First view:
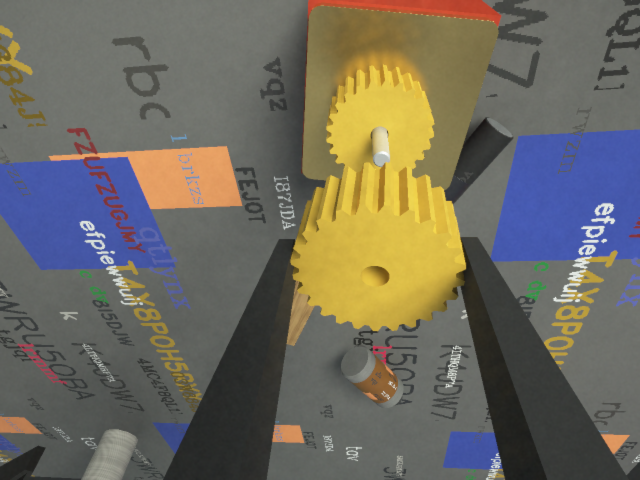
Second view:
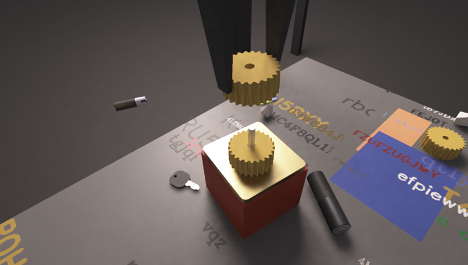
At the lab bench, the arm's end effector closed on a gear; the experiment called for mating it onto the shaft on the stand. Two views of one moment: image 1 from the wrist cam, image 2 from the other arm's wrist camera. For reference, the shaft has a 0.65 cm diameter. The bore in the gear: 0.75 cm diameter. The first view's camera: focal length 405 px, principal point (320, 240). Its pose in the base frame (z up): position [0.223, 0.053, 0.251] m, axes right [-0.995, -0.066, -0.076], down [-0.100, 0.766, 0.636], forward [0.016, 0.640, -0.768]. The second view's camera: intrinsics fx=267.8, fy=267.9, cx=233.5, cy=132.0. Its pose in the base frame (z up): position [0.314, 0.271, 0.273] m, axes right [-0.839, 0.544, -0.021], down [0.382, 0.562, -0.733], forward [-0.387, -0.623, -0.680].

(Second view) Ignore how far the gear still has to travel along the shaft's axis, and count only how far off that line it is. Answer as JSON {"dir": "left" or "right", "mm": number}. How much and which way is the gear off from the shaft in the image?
{"dir": "left", "mm": 2.3}
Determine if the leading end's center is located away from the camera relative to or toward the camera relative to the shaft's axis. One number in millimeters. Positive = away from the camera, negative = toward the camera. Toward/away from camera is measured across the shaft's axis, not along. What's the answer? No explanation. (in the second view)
-2.0
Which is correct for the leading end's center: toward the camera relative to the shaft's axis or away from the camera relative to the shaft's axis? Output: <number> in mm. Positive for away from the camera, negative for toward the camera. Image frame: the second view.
-2.0
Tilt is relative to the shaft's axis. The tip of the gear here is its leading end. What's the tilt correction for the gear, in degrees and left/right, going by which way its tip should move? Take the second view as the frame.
3° left
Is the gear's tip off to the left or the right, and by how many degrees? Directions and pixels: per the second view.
The right, 3°
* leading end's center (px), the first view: (377, 229)
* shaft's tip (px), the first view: (381, 160)
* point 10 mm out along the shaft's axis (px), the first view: (382, 173)
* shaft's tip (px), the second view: (251, 127)
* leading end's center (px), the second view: (250, 88)
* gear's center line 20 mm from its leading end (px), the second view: (249, 66)
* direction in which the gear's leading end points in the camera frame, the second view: [0.07, 0.71, 0.71]
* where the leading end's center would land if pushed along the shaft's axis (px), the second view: (249, 129)
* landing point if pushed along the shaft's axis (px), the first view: (373, 159)
